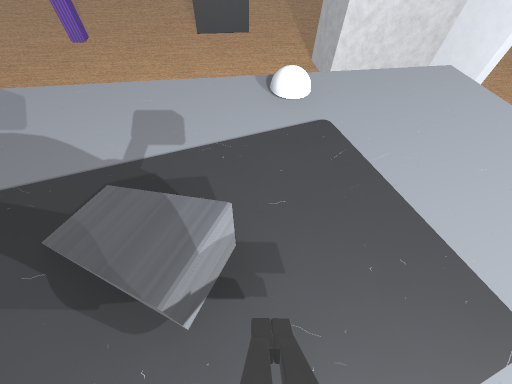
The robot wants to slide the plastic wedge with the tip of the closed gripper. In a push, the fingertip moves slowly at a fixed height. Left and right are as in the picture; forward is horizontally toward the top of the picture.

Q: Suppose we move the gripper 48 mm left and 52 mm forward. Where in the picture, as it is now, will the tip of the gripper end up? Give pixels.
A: (188, 227)

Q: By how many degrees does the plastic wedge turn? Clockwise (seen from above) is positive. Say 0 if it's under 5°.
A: -16
